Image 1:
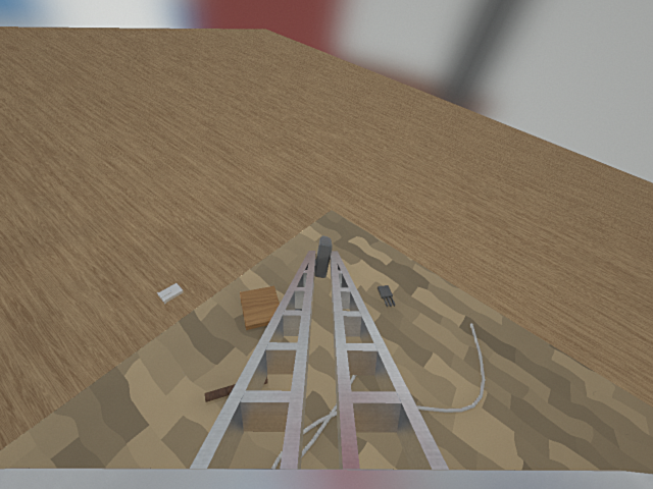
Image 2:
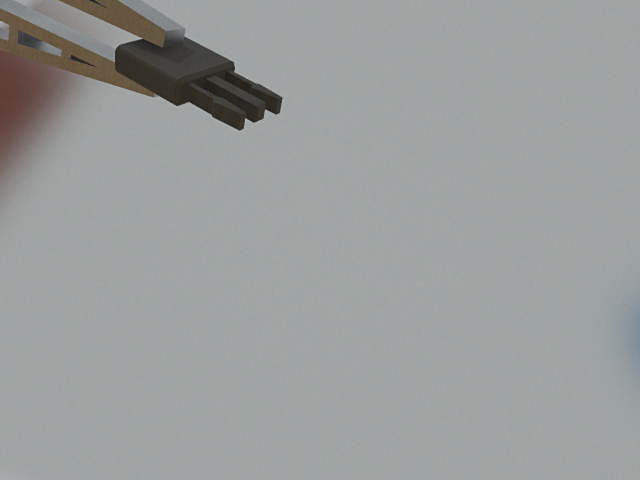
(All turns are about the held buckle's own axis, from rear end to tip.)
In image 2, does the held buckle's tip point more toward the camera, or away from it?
Toward

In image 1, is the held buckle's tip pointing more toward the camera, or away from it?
Away

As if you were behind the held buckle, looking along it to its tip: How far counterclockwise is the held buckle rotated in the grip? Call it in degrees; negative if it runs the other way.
-10

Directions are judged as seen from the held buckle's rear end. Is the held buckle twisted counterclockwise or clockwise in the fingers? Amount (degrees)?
Clockwise, 10°
